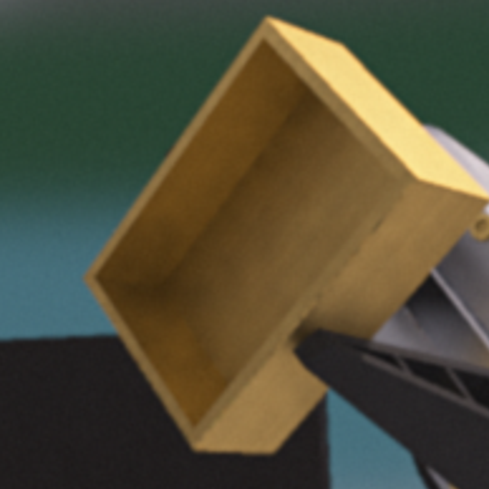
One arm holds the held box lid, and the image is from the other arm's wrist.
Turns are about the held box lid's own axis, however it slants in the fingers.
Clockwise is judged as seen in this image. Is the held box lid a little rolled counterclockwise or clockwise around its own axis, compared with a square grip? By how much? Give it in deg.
counterclockwise, 4.1 deg

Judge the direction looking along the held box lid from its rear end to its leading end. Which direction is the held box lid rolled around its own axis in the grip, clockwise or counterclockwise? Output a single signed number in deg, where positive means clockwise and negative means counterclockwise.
4.1
